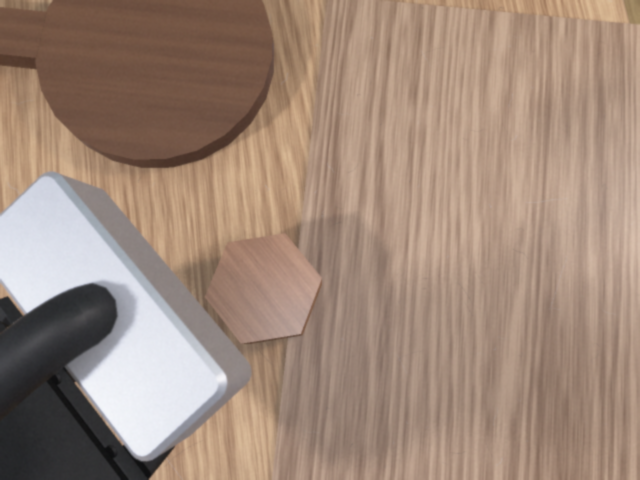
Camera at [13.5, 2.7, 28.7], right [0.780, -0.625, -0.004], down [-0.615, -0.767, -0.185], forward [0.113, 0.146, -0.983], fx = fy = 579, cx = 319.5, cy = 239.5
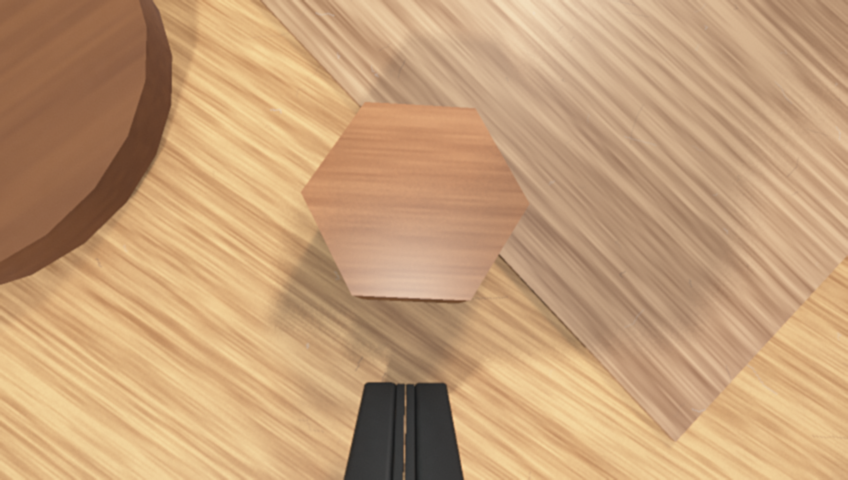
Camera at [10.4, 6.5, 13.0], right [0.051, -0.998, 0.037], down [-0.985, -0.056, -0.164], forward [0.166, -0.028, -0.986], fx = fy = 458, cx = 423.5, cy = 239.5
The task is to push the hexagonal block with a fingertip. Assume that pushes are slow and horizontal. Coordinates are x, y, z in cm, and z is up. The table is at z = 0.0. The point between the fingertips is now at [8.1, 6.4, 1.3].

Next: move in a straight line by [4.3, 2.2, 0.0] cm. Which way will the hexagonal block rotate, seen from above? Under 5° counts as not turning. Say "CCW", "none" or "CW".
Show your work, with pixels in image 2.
The push goes from [405, 413] to [330, 234].
In image 2, it goes mostly up.
The center of mass is at [415, 211].
The push's line passes left of the center of mass.
Pushing up, left of the center of mass, turns it clockwise.
Answer: CW

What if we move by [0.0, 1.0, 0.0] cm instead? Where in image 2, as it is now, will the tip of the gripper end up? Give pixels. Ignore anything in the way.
[363, 412]
